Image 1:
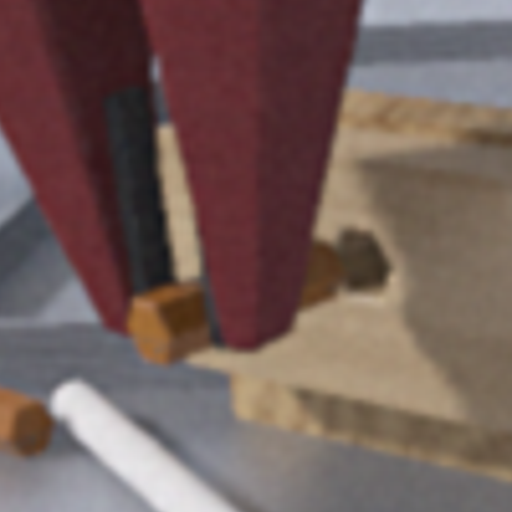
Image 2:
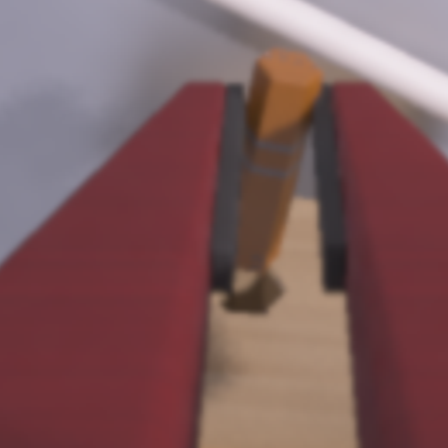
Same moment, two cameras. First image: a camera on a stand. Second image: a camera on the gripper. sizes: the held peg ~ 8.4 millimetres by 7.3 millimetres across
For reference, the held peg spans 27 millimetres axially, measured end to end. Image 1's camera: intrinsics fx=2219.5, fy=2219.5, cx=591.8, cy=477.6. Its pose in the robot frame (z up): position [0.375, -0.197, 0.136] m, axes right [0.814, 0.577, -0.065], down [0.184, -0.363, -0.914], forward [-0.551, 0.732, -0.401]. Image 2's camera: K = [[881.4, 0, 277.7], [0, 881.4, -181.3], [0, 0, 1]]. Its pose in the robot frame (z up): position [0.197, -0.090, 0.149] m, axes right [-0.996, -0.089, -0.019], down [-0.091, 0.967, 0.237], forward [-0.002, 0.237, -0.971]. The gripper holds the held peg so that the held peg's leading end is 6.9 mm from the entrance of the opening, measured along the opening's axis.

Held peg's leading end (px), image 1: [324, 265]
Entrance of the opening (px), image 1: [360, 265]
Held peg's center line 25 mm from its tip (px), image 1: [159, 329]
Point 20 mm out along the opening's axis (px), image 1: [248, 315]
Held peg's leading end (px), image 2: [245, 252]
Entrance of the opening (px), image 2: [246, 285]
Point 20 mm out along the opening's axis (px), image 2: [259, 151]
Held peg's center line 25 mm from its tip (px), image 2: [286, 77]
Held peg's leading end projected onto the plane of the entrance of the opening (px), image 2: [241, 298]
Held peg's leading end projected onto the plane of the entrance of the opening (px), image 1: [361, 249]
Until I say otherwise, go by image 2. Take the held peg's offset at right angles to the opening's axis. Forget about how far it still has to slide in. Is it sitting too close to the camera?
Yes
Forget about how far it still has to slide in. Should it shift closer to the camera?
No
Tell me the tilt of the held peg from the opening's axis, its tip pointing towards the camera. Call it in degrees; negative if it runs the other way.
1
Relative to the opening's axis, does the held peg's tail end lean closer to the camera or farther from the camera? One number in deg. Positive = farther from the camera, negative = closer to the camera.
1
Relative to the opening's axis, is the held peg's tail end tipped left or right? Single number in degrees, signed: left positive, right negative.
-7
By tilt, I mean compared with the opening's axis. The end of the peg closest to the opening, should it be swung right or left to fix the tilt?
It should be swung right.
